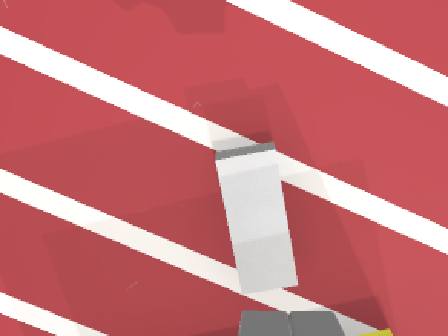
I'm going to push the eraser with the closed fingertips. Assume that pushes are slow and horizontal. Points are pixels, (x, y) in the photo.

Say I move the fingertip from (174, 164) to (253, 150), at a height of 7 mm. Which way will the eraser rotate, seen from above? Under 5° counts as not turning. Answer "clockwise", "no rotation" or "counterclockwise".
clockwise
